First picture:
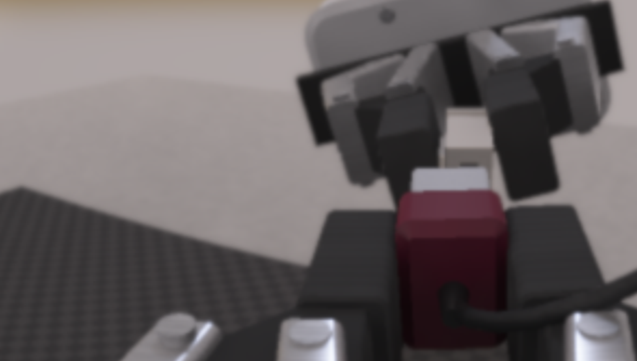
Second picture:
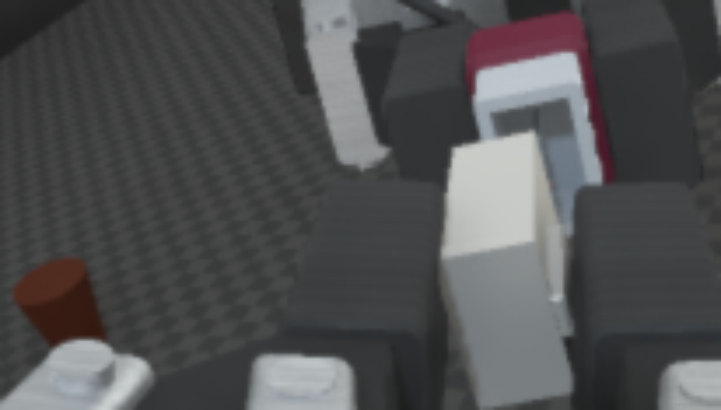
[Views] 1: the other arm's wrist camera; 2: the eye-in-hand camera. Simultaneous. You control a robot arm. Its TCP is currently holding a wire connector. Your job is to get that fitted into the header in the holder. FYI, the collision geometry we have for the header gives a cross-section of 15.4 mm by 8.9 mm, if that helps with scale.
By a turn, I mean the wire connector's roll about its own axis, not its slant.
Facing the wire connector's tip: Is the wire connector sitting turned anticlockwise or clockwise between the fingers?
Clockwise

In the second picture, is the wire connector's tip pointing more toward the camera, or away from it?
Away

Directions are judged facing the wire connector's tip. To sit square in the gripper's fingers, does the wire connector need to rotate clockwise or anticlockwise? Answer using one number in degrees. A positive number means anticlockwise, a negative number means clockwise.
+14
